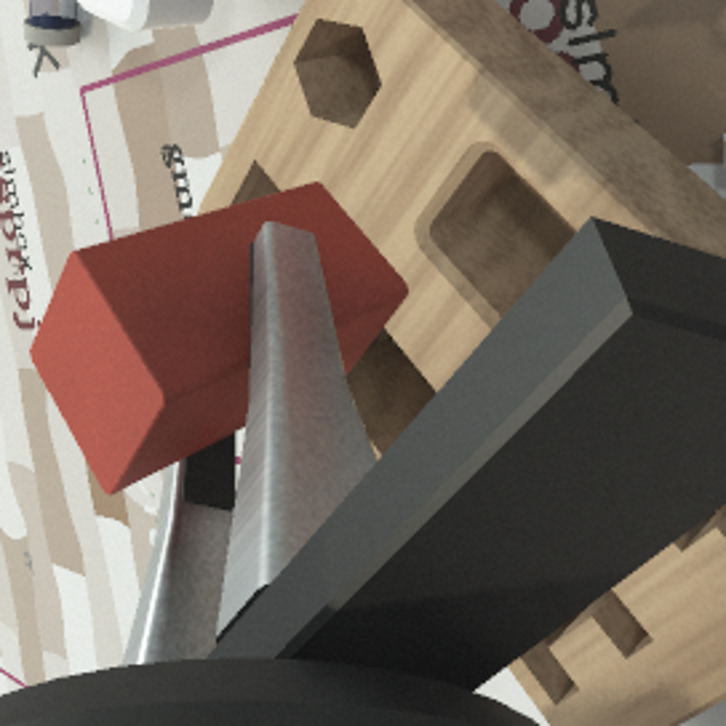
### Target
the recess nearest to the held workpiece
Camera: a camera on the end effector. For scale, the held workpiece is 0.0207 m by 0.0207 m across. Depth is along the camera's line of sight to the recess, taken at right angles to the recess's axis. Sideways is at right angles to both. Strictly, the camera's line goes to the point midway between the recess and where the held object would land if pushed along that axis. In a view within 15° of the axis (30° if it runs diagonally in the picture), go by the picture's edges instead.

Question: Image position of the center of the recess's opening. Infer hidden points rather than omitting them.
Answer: (495, 240)
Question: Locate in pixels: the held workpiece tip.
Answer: (330, 278)
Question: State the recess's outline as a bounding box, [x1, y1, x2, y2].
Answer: [418, 146, 585, 334]
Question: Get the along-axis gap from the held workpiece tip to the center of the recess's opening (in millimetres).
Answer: 42 mm
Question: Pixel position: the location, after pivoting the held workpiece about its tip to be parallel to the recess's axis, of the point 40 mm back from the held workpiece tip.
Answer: (93, 372)
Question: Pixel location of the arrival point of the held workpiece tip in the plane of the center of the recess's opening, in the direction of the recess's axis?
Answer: (493, 213)
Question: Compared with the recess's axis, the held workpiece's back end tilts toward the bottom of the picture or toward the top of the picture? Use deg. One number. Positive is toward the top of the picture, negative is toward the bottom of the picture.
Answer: 0
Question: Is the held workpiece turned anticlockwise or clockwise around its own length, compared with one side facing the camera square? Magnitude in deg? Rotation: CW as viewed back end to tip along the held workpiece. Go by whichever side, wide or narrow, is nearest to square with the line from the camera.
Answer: anticlockwise, 25°
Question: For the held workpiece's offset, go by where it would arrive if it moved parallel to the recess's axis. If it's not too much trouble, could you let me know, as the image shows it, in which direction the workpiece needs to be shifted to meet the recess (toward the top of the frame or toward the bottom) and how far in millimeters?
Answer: Toward the bottom of the frame, 4 mm
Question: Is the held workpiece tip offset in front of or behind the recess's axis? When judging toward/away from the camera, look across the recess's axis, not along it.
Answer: in front
